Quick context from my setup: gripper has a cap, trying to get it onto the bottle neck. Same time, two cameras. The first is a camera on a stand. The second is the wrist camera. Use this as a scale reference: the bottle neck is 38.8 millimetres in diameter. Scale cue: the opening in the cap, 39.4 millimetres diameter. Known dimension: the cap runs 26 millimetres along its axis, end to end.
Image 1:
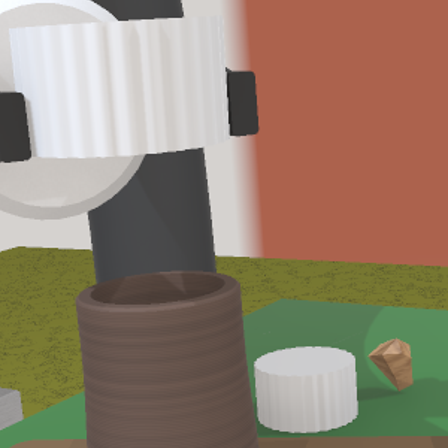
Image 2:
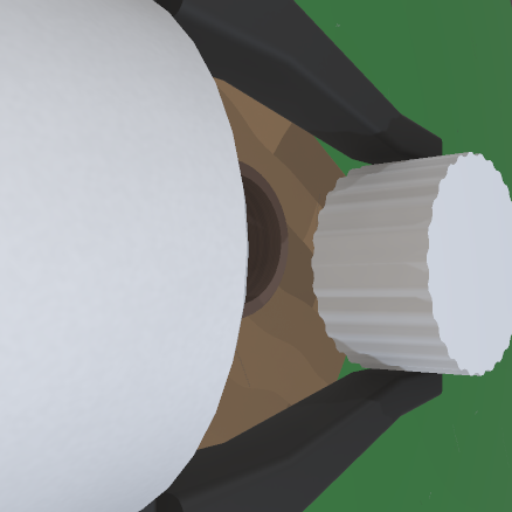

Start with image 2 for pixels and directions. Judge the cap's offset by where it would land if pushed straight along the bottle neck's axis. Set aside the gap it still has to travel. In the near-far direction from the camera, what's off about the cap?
It's too far from the camera.
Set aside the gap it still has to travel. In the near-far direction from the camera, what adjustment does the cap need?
Move it nearer the camera.
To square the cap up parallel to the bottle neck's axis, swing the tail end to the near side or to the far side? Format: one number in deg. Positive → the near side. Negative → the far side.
1
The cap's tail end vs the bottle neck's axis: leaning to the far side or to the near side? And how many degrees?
1° to the far side
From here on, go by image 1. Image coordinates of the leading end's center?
(126, 144)
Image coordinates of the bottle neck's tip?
(157, 288)
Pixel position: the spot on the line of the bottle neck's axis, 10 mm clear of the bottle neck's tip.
(153, 246)
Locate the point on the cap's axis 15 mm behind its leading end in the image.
(120, 73)
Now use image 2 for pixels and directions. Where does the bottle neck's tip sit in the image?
(234, 239)
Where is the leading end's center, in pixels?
(376, 267)
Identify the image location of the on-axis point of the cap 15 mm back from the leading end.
(435, 265)
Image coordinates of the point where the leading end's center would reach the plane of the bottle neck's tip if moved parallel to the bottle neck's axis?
(263, 268)
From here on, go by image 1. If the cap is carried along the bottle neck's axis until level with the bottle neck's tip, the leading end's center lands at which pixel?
(142, 300)
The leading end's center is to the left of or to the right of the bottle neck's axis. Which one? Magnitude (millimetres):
3.8 mm left
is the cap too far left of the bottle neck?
yes
